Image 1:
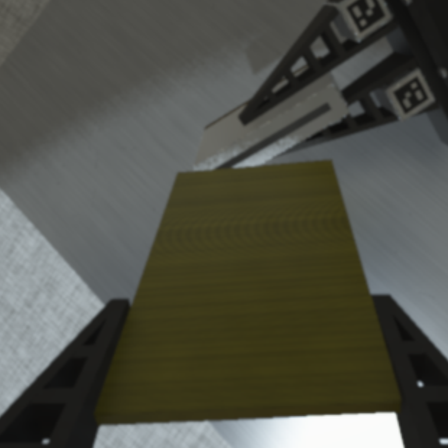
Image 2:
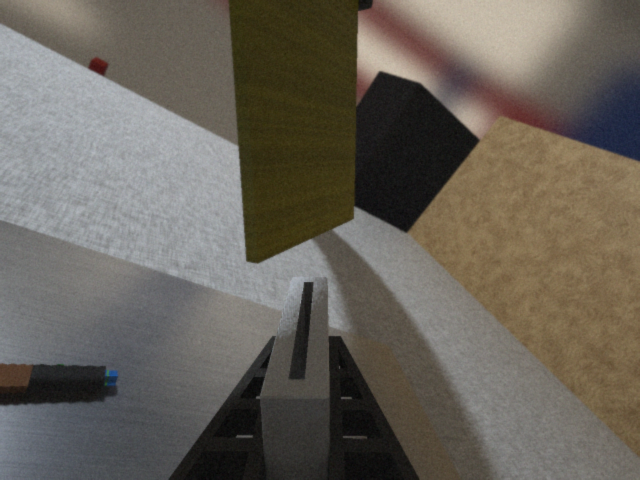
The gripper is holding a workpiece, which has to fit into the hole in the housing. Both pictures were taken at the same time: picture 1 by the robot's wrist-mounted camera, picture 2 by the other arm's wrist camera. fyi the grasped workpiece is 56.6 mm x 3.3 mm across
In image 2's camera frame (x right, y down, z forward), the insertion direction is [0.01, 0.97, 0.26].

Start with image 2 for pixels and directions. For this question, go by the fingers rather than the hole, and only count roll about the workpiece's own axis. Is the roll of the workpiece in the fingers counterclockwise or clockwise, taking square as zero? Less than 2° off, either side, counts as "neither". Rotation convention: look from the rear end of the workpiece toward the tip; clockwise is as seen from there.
counterclockwise
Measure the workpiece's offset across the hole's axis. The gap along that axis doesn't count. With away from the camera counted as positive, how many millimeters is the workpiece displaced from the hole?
4.8 mm
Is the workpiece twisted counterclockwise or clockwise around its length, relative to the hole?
clockwise
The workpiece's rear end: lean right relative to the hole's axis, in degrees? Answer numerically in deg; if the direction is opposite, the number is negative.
0
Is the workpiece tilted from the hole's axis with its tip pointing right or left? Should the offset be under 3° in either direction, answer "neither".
neither
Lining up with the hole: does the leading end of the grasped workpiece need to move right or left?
left
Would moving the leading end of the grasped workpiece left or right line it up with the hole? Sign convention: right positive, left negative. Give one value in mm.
-2.9
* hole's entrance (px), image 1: (268, 141)
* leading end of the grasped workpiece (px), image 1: (254, 169)
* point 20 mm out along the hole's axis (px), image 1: (269, 163)
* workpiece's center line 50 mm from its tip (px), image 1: (250, 254)
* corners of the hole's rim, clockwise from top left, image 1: (210, 170), (327, 102), (331, 109), (215, 177)
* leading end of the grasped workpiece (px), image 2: (312, 235)
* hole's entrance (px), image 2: (304, 317)
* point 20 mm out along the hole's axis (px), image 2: (303, 255)
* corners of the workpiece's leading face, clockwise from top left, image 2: (246, 262), (345, 218), (353, 219), (257, 264)
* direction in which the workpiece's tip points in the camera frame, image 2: [0.01, 0.97, 0.26]
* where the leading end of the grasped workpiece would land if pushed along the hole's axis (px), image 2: (313, 309)
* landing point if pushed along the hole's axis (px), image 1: (255, 142)
